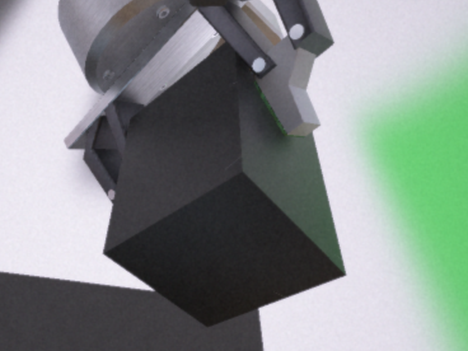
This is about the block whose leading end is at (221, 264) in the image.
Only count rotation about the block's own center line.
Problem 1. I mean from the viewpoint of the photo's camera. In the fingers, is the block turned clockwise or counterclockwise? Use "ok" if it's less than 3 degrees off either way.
clockwise
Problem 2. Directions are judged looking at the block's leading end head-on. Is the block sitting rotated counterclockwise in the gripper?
no
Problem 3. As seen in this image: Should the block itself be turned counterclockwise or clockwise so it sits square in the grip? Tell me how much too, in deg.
counterclockwise, 6 degrees
